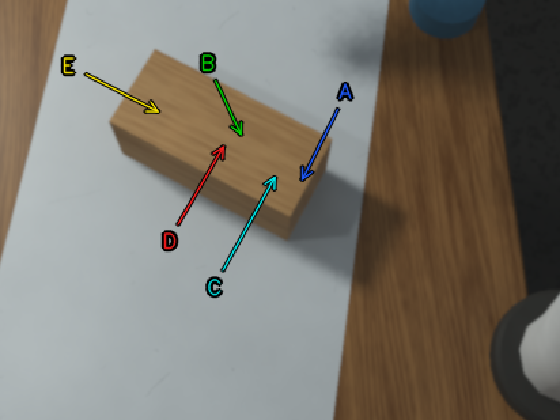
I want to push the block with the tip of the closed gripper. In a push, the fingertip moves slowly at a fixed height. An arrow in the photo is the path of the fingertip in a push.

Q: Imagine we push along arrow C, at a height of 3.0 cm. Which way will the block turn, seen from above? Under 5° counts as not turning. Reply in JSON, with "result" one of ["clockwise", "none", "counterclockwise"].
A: {"result": "counterclockwise"}
